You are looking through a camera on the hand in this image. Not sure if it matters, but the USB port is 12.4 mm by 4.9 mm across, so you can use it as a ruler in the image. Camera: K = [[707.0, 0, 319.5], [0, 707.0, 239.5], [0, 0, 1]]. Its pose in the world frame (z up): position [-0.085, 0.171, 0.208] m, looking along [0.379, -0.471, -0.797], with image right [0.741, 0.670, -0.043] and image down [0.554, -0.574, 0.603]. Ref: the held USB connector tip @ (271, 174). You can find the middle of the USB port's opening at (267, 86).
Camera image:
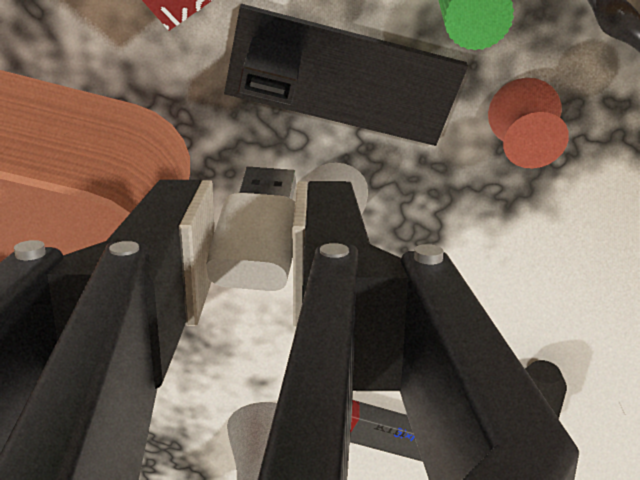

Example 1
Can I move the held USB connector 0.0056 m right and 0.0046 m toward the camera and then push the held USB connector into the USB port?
Not yet. That move goes the wrong way. Tilt the held USB connector's back end 2° right and 10° toward the camera, pivoting on its leading end. Turn it 14° clockwise, as seen from its back end. Shift the held USB connector 0.0056 m left and 0.0046 m toward the camera. Then guide it straight in.
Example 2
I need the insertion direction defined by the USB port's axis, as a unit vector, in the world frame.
[0.00, 0.00, -1.00]
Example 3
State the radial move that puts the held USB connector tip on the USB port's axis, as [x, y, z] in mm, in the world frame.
[-7.1, 1.3, 0.0]
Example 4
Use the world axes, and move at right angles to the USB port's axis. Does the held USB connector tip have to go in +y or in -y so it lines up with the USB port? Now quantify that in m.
+y, 0.0013 m
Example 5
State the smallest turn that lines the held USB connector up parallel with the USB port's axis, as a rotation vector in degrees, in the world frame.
[-10, -3, 0]
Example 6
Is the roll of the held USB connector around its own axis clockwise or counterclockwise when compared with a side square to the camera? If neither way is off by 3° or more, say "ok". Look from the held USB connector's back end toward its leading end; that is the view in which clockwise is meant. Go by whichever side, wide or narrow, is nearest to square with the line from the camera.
Counterclockwise
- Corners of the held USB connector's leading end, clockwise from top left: (246, 165), (295, 169), (296, 183), (247, 179)
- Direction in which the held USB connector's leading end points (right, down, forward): [0.12, -0.72, 0.69]
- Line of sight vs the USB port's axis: 26°
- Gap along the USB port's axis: 0.0370 m
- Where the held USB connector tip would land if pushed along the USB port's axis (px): (284, 105)
